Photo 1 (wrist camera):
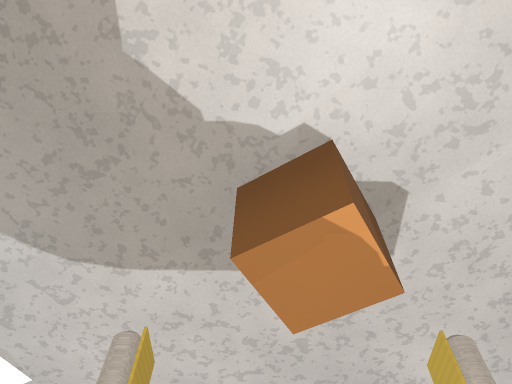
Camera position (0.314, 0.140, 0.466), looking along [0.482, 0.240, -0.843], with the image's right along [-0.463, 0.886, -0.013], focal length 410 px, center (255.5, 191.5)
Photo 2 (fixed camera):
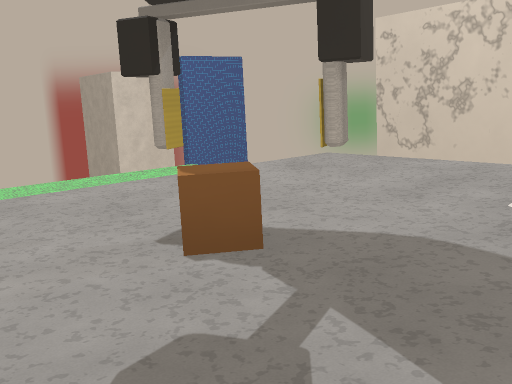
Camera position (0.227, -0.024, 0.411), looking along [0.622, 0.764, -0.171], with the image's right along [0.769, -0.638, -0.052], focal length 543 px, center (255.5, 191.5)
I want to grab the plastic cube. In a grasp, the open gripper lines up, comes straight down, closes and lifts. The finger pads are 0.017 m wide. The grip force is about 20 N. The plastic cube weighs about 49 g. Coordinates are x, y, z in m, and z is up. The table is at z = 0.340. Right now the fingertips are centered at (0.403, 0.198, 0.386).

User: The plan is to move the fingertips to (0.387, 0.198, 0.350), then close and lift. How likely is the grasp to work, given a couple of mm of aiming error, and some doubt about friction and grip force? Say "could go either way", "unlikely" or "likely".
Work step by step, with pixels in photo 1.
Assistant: Open fingertips: (189, 234) and (427, 237)
Their height above the table: 0.010 m
Way in: clear.
The fingers overlap it by 0.028 m from their tips.
Width at the pads: 0.047 m
Once gripped, the pads press on it about 10° from head-on.
Weight: about 49 g
Center of mass: (313, 235), 0.008 m horizontally from the middle of where it's gripped
The pads can hold that.
Answer: likely

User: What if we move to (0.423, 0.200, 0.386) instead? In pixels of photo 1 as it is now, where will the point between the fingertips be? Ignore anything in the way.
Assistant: (267, 383)

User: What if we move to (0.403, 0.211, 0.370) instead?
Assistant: (323, 317)

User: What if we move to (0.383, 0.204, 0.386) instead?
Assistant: (346, 313)

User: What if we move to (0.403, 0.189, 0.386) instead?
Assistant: (265, 337)
